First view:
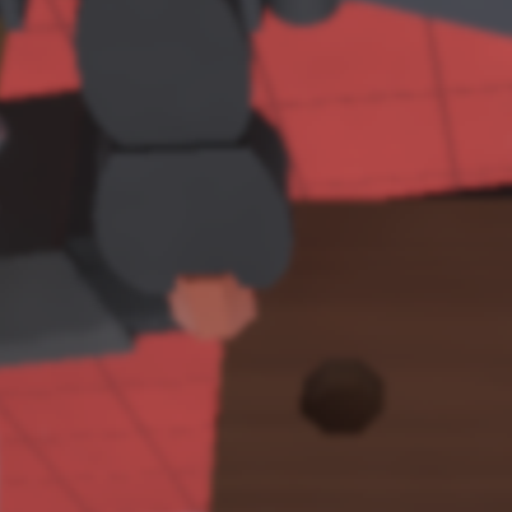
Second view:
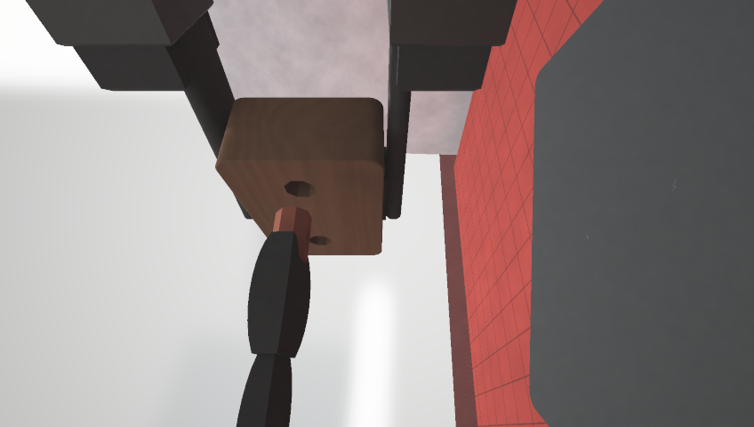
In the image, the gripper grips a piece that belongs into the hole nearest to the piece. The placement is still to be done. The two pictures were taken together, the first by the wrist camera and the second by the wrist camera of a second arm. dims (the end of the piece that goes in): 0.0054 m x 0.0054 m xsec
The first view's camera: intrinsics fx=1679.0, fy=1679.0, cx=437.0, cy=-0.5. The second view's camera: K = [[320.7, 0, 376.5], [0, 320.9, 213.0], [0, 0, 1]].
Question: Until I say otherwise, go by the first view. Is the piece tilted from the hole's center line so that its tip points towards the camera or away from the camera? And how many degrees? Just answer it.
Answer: 0°
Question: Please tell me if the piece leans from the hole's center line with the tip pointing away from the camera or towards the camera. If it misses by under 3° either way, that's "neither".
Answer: neither
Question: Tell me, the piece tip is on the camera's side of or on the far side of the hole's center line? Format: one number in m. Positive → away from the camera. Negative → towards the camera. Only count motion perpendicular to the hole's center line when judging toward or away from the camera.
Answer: +0.003
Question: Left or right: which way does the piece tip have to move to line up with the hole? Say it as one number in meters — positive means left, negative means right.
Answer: -0.008
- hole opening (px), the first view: (342, 396)
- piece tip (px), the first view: (216, 304)
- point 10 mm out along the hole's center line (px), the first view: (336, 331)
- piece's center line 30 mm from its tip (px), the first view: (163, 38)
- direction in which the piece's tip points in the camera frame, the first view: [-0.01, 0.63, 0.78]
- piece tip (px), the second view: (294, 214)
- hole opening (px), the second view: (300, 189)
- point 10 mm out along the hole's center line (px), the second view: (294, 234)
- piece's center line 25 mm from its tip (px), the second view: (270, 386)
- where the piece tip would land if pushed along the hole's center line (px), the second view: (301, 164)
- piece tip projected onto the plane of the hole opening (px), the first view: (229, 372)
